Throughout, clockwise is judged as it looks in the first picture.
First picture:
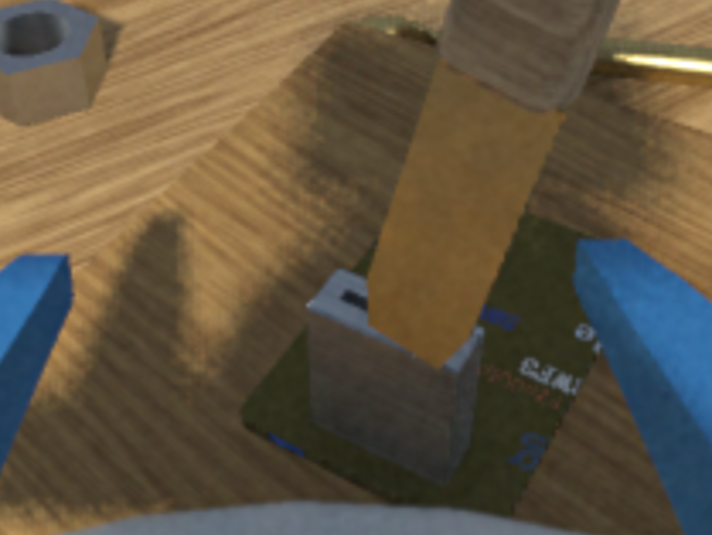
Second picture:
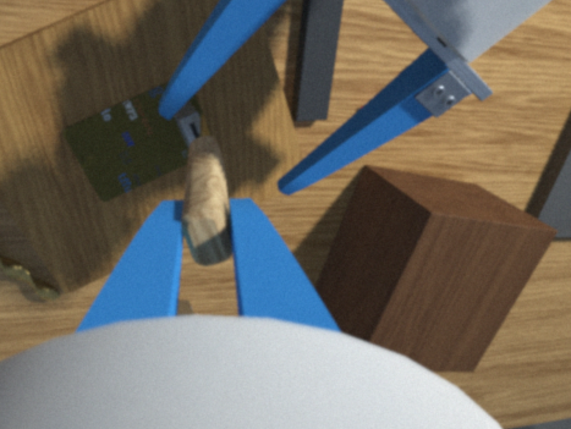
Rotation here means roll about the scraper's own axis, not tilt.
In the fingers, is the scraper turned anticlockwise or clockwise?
Anticlockwise
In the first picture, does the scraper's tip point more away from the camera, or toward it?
Away
